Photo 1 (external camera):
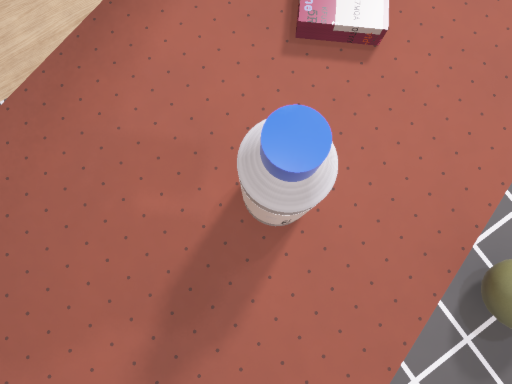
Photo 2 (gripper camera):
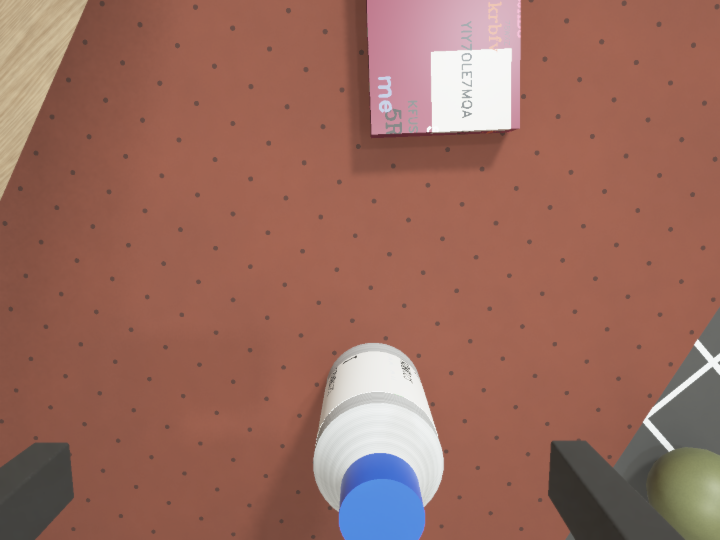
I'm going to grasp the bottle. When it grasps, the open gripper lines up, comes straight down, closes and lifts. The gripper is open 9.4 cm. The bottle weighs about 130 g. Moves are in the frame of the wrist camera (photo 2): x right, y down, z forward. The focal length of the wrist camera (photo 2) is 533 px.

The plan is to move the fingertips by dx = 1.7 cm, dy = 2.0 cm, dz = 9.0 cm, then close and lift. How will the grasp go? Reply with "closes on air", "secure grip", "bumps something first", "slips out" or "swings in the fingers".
slips out

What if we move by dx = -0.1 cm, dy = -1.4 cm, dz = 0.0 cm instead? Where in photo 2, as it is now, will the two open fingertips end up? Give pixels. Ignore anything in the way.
[64, 398] and [542, 396]
